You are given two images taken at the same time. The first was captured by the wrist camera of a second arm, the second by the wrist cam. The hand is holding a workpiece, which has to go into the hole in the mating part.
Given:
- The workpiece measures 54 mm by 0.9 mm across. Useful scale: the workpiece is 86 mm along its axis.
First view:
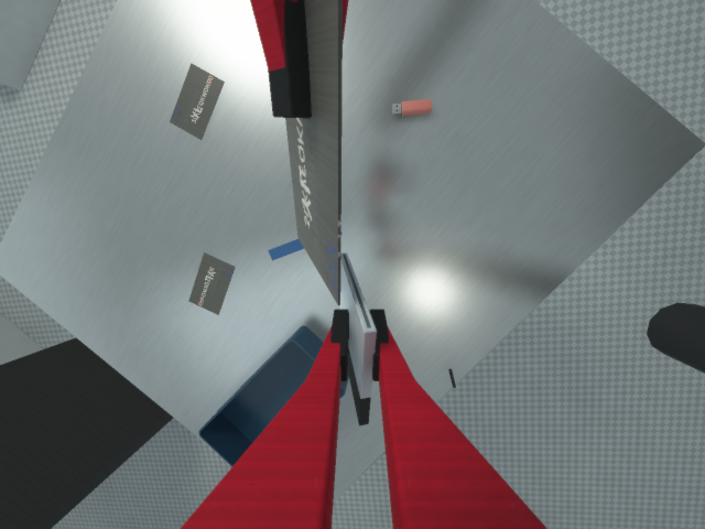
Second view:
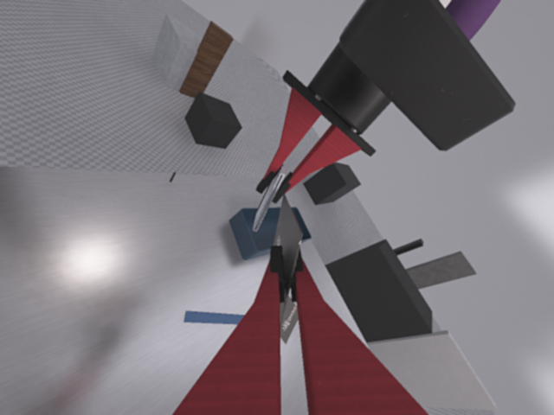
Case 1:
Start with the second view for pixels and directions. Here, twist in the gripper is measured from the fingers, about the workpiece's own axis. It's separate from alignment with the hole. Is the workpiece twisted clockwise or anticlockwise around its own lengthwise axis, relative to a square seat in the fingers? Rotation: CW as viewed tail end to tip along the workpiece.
clockwise
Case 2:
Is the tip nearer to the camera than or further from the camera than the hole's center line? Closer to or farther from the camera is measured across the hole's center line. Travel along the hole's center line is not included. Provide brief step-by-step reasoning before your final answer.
The second view: tip at (278, 223), hole at (267, 203)
The first view: tip at (315, 265), hole at (353, 283)
Let g be the gap along the axis, d the offset away from the second view's camera, and s the offset to the right in the second view
s ≈ 9.5 mm
In the second view it looks 15.8 mm out along the axis: 0.35 g + 0.94 d - 0.08 s = 15.8
In the first view it looks 7.2 mm out along the axis: 0.83 g + 0.46 d - 0.31 s = 7.2
Solving: g = 3.1 mm, d = 16.5 mm
Answer: further
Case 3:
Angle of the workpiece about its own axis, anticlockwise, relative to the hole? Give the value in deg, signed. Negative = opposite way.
15
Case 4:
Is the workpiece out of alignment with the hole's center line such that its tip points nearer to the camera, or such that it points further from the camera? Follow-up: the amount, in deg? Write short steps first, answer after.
Tip at (278, 223)
50 mm back along its center line: (282, 251)
If it were straight, that would be at (278, 258)
The difference has a component of 6.9 px nearer to the camera
At about 1.36 px/mm, that's 6.9 / 1.36 = 5.1 mm
Its tail end leans asin(5.1 / 50) = 6° that way, so its tip points further from the camera
Answer: further, 6°
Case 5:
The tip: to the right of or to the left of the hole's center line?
right
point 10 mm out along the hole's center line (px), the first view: (354, 262)
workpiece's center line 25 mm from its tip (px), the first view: (312, 213)
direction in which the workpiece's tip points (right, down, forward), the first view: [-0.04, 0.81, 0.58]
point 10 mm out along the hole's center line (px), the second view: (267, 208)
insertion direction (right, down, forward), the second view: [-0.01, -0.36, 0.93]
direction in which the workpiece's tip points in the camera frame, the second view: [-0.07, -0.26, 0.96]
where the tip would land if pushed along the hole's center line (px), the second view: (278, 222)
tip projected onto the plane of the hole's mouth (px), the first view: (316, 271)
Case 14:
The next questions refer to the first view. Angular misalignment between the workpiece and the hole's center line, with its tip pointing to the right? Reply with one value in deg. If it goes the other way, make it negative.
0
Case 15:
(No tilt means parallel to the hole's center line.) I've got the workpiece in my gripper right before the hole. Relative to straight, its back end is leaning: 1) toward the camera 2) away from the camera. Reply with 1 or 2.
1
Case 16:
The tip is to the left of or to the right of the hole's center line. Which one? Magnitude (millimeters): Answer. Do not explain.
left, 16.4 mm
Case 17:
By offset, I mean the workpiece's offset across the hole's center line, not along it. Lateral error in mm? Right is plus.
-16.4 mm
